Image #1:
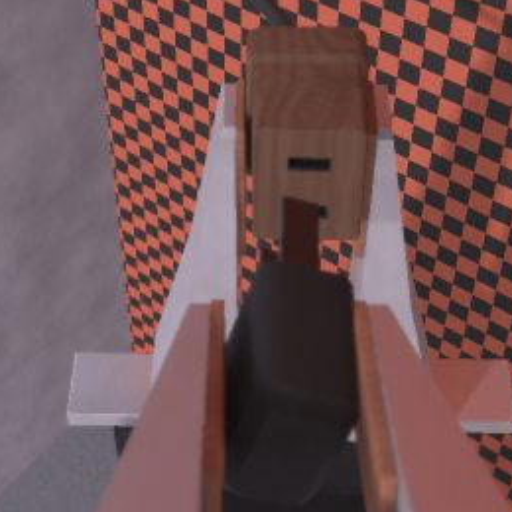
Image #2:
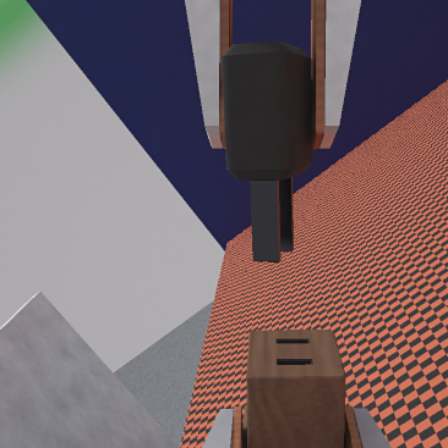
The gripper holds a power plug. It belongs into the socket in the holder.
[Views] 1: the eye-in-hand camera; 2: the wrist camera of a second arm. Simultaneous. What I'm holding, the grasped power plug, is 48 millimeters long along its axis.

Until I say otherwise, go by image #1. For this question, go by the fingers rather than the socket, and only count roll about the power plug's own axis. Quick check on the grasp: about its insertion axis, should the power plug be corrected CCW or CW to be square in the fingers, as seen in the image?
CCW
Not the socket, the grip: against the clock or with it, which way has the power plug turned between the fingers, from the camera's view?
with
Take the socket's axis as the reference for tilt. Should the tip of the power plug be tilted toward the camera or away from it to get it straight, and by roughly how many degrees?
Toward the camera, 3°
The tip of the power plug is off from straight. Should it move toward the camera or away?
toward
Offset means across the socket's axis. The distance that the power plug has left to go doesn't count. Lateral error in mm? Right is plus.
-3.8 mm
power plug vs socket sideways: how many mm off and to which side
3.8 mm, left
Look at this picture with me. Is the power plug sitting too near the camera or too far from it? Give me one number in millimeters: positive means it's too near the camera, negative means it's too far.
+10.5 mm
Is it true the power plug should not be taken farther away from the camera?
No
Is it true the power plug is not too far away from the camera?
Yes
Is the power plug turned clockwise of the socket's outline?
Yes.
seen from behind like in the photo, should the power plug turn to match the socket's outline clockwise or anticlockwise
anticlockwise
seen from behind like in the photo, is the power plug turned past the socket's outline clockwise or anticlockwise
clockwise
